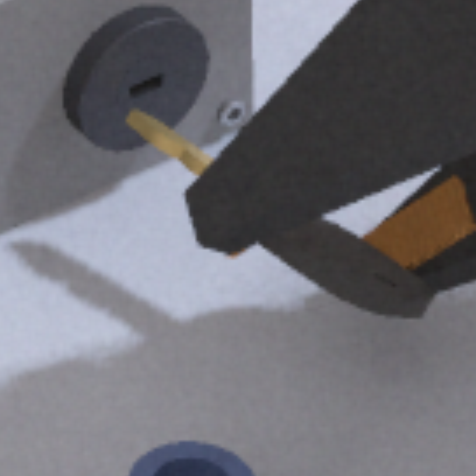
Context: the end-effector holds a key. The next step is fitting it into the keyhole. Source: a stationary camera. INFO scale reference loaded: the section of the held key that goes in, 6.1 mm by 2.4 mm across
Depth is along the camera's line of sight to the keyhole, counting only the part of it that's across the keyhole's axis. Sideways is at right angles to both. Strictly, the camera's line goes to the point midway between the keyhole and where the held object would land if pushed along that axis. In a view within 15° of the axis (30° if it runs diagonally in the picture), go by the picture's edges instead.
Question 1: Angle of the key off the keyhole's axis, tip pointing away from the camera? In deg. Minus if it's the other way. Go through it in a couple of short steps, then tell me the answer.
Tip at (131, 116)
50 mm back along its center line: (364, 278)
If it were straight, that would be at (326, 279)
The difference has a component of 32.8 px away from the camera
At about 3.89 px/mm, that's 32.8 / 3.89 = 8.4 mm
Its back end leans asin(8.4 / 50) = 10° that way, so its tip points towards the camera
Final answer: -10
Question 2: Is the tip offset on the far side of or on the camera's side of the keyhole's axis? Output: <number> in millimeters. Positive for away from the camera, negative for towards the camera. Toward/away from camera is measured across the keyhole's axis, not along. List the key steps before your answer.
Tip at (131, 116), keyhole at (146, 86)
Gap along the axis ≈ 5.1 mm
Pushed straight in, it lands at (113, 100)
Its miss has a component of 14.7 px towards the camera
Scale that way ≈ 3.88 px/mm
Offset = 14.7 / 3.88 = 3.8 mm
Final answer: -3.8
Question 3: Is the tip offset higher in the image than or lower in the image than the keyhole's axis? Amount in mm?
5.4 mm lower
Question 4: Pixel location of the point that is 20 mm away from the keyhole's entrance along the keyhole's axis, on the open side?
(219, 147)
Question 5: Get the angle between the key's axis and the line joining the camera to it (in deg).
60
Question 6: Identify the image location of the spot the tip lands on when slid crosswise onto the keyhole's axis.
(164, 101)
